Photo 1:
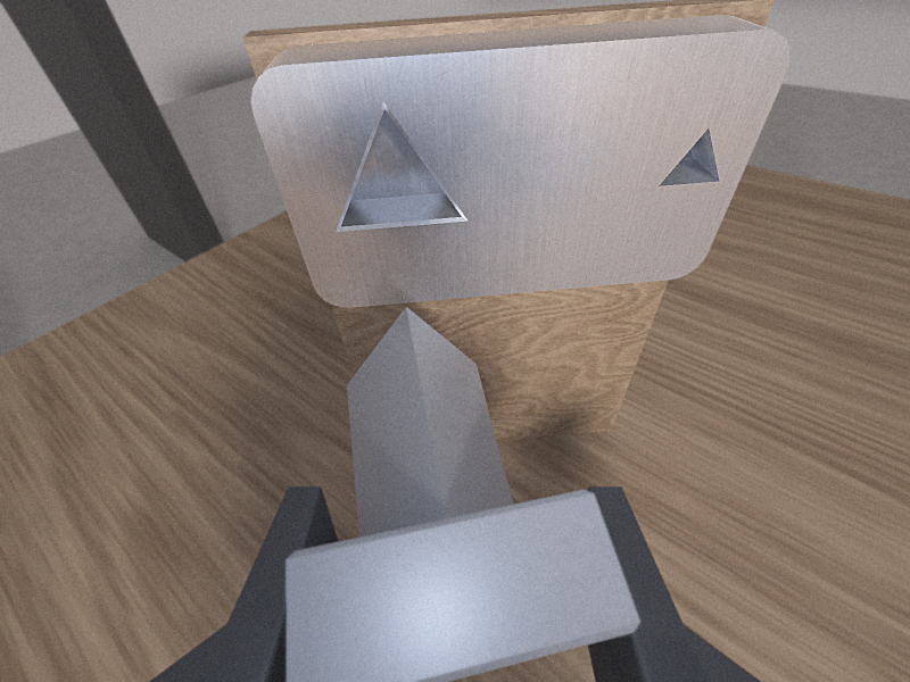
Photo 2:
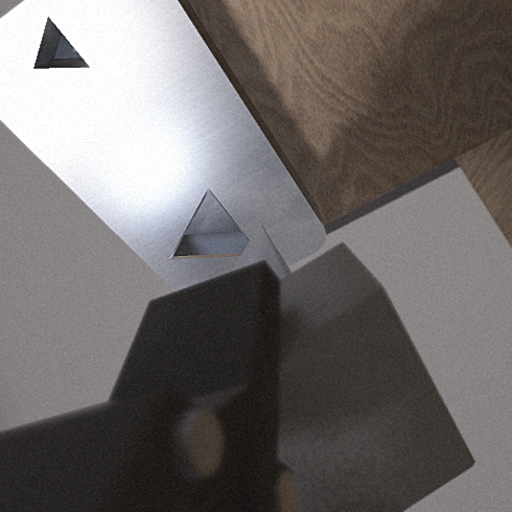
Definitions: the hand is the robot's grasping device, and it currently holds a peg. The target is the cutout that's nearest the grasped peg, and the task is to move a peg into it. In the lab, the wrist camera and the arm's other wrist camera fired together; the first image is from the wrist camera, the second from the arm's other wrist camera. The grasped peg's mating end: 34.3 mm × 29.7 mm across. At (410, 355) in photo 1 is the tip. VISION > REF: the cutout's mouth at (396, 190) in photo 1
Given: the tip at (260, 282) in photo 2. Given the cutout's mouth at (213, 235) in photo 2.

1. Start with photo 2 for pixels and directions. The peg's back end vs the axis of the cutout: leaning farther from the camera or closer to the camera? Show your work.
Tip at (260, 282)
50 mm back along its center line: (303, 409)
If it were straight, that would be at (269, 451)
The difference has a component of 33.3 px closer to the camera
At about 2.98 px/mm, that's 33.3 / 2.98 = 11.2 mm
Its back end leans asin(11.2 / 50) = 13° that way, so its tip points farther from the camera
Answer: closer
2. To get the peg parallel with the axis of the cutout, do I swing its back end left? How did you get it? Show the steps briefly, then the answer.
Tip at (260, 282)
50 mm back along its center line: (303, 409)
If it were straight, that would be at (269, 451)
The difference has a component of 29.2 px right
At about 5.04 px/mm, that's 29.2 / 5.04 = 5.8 mm
Its back end leans asin(5.8 / 50) = 7° that way, so its tip points left
Answer: yes
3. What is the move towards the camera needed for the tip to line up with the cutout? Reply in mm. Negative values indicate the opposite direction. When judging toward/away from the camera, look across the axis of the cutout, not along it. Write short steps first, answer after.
Photo 2: tip at (260, 282), cutout at (213, 235)
Photo 1: tip at (410, 355), cutout at (396, 190)
Let g be the gap along the axis, d the offset away from photo 2's camera, and s the offset to the right in photo 2
s ≈ 17.0 mm
In photo 2 it looks 12.9 mm out along the axis: 0.58 g + 0.81 d - 0.07 s = 12.9
In photo 1 it looks 37.8 mm out along the axis: 0.44 g - 0.38 d + 0.81 s = 37.8
Solving: g = 43.0 mm, d = -13.4 mm
Answer: -13.4
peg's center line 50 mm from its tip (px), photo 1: (451, 584)
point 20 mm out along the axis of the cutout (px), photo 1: (395, 228)
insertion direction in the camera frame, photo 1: [-0.08, -0.71, 0.70]
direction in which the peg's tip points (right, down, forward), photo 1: [-0.20, -0.83, 0.52]
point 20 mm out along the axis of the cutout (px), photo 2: (209, 267)
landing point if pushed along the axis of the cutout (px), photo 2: (256, 209)
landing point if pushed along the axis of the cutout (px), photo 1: (409, 255)
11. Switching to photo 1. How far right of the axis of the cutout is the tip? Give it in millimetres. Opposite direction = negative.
4.0
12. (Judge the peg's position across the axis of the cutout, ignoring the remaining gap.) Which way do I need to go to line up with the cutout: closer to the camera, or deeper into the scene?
Closer to the camera.
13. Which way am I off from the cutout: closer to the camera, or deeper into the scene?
Deeper into the scene.
